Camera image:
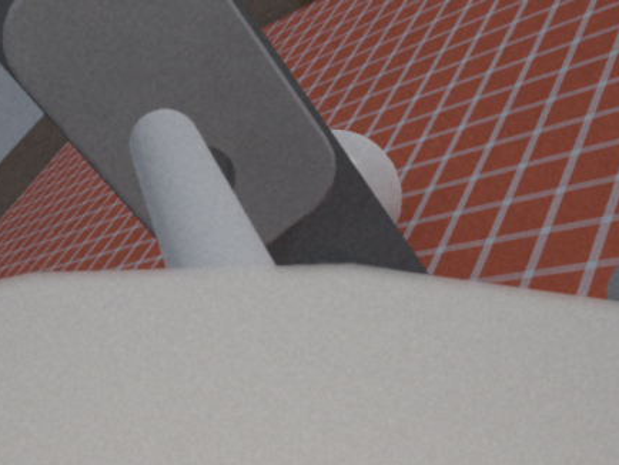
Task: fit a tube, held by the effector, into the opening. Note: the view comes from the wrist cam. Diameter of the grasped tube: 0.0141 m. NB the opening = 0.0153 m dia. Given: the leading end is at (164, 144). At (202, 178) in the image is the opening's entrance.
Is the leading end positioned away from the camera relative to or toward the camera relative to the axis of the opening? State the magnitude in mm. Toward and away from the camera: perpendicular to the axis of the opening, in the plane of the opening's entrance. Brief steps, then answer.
Leading end at (164, 144), opening at (202, 178)
Gap along the axis ≈ 17.4 mm
Pushed straight in, it lands at (157, 123)
Its miss has a component of 67.9 px toward the camera
Scale that way ≈ 4.45 px/mm
Offset = 67.9 / 4.45 = 15.3 mm
Final answer: toward, 15.3 mm
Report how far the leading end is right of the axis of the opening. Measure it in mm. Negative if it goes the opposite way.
-4.6
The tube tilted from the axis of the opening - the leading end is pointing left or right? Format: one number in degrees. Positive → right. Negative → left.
-1
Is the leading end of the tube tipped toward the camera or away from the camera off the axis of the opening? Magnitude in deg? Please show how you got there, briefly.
If it were straight, the tube would be seen about 15° from end-on
It's seen about 19° from end-on
Its rear end leans 19 - 15 = 4° away from the camera, so its leading end points toward the camera
Final answer: toward, 4°
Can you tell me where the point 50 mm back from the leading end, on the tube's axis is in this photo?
(209, 246)
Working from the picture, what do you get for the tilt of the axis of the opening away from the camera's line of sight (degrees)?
19°
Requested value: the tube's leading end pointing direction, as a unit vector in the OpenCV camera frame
[-0.21, -0.50, 0.84]
